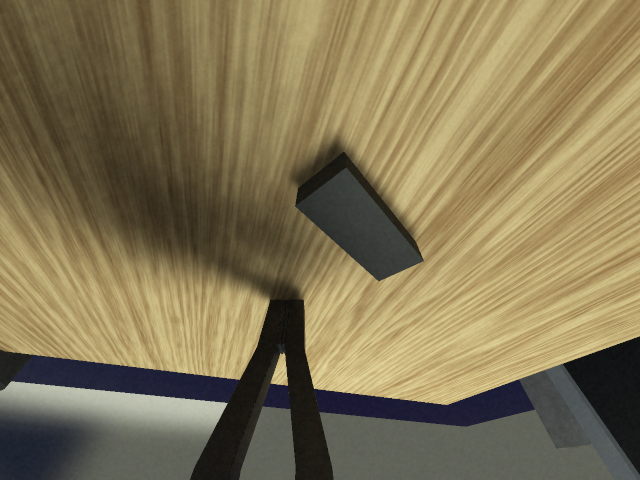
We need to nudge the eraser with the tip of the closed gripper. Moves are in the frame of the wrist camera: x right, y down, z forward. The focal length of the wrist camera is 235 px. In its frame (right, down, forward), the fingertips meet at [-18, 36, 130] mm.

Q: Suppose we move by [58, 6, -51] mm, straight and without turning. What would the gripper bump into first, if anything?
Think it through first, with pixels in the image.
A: Path of the gripper's tip: [288, 305] to [441, 365]
Height above the table: 4 mm to 45 mm
Nothing is in the way.
Answer: Nothing
